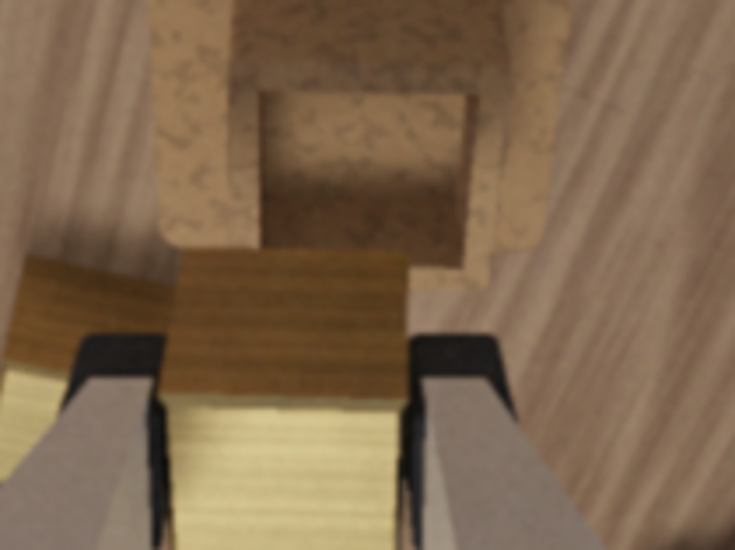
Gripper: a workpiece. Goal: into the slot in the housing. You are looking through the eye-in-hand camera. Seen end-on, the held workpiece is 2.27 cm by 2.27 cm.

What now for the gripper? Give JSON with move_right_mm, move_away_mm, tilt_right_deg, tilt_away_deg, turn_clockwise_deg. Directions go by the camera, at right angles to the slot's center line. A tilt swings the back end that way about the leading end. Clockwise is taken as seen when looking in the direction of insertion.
{"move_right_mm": 7.8, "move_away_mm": 1.8, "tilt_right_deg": 2, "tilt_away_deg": 2, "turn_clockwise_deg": 1}
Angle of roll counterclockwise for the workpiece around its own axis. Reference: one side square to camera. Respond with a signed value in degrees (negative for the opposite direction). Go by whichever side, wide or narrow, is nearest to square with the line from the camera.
4.3
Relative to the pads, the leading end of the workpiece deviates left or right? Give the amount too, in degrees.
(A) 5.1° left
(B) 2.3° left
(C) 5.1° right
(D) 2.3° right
D
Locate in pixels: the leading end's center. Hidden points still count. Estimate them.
x=297, y=332
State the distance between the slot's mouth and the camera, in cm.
20.8 cm
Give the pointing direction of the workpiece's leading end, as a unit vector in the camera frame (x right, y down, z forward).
[0.04, -0.61, 0.79]
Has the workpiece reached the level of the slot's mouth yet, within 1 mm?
No
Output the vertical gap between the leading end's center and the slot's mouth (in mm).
29.6 mm
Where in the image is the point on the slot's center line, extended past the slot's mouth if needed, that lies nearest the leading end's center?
x=371, y=344
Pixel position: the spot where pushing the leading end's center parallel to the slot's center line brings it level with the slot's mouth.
x=300, y=171
